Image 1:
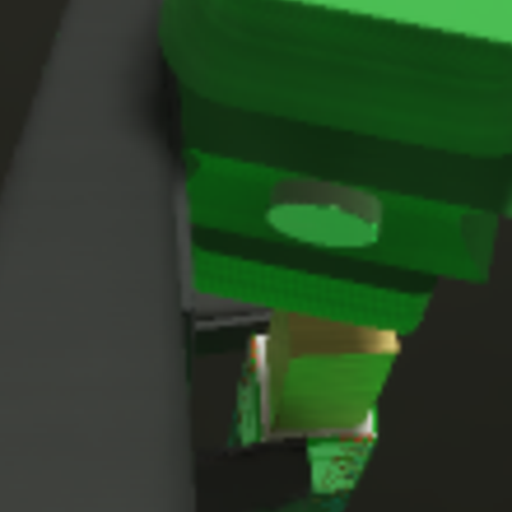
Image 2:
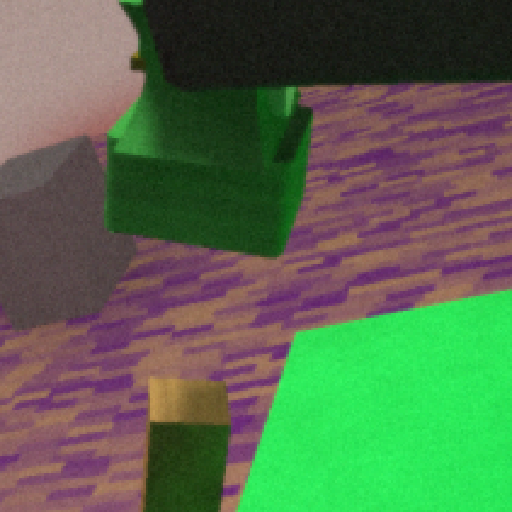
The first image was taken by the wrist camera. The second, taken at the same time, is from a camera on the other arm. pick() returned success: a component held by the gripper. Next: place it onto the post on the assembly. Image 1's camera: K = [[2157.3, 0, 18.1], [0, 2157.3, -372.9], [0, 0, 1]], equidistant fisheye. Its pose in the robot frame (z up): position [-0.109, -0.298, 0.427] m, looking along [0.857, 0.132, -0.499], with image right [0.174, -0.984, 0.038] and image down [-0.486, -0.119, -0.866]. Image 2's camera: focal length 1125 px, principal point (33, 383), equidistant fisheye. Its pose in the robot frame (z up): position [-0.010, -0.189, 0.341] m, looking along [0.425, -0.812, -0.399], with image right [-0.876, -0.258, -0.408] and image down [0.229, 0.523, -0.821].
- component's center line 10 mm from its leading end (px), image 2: (215, 127)
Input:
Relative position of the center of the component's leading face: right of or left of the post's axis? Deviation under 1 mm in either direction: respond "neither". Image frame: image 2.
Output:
neither
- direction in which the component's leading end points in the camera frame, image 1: [0.04, 0.58, 0.82]
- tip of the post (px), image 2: (189, 400)
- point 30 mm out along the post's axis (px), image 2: (208, 184)
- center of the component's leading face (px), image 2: (208, 210)
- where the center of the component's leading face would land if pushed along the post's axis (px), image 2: (189, 419)
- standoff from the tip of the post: 29 mm
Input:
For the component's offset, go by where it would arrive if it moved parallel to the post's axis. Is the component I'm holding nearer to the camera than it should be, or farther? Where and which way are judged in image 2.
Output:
It's nearer than it should be.
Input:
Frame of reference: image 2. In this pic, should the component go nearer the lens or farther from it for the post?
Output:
Farther
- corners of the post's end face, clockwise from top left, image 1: (284, 257), (388, 252), (397, 351), (291, 357)
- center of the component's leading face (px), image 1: (323, 206)
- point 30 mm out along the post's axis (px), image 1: (374, 198)
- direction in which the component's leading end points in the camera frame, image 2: [0.00, 0.84, 0.54]
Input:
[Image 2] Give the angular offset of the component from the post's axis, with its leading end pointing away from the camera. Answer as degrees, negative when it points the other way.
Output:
0
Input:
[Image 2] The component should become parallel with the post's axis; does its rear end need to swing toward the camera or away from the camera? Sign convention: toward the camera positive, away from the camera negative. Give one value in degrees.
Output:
0
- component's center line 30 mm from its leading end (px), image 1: (359, 64)
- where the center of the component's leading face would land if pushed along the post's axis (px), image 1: (297, 306)
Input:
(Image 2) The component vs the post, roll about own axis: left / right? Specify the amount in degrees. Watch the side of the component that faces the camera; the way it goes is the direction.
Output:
left, 16 degrees
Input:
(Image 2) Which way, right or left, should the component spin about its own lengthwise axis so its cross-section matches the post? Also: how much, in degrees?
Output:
right, 16 degrees
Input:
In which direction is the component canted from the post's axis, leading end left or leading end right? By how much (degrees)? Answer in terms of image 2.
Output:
0 degrees
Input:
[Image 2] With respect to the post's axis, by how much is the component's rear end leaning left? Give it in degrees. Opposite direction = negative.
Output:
0
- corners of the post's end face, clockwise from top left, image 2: (149, 377), (225, 380), (231, 424), (150, 421)
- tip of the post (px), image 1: (340, 304)
